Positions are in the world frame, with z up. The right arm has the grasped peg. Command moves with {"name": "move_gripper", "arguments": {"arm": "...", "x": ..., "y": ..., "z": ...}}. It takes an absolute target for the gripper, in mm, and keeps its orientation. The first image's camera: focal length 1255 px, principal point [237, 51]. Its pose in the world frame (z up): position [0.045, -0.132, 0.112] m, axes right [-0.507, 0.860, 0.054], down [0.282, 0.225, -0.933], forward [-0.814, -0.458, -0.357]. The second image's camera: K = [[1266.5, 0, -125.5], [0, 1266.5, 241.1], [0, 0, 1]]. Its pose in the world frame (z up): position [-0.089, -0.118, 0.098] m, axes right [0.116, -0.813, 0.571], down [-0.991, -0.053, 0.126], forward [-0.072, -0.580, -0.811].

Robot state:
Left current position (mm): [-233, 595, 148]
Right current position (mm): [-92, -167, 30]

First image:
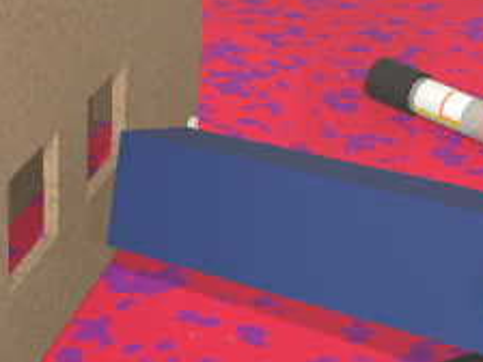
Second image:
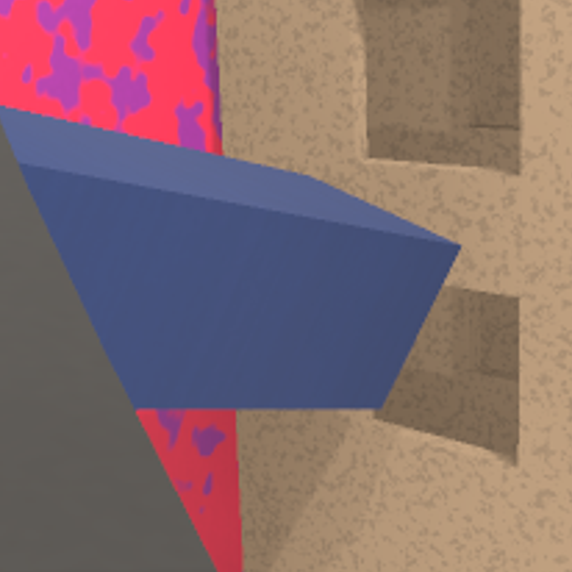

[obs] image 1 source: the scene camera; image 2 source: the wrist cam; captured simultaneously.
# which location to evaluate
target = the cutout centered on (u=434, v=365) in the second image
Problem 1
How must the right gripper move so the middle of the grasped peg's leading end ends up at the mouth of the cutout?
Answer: {"name": "move_gripper", "arguments": {"arm": "right", "x": -99, "y": -180, "z": 33}}
